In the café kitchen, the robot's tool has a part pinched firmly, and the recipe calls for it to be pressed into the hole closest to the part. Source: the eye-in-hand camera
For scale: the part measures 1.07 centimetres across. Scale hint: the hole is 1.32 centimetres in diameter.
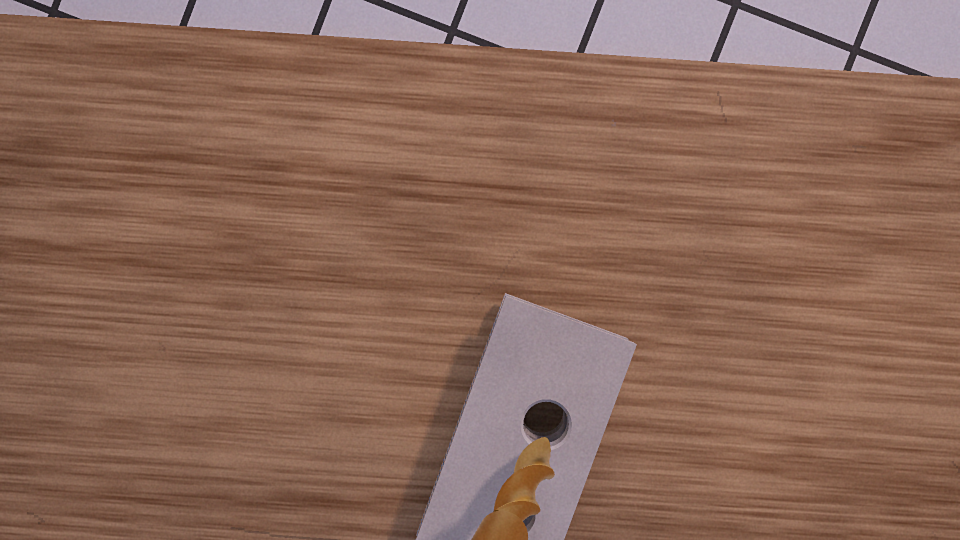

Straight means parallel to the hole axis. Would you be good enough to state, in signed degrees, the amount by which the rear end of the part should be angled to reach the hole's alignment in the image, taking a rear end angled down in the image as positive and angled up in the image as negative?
-3°
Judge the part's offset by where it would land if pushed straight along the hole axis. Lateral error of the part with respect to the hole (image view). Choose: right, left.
Left
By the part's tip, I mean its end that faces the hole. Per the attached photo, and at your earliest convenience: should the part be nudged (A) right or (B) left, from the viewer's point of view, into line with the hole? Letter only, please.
A
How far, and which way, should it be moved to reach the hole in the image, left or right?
2 mm right
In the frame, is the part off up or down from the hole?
down
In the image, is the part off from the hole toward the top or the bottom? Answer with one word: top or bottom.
bottom
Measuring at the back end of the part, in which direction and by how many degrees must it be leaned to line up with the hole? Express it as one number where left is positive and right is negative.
-11°
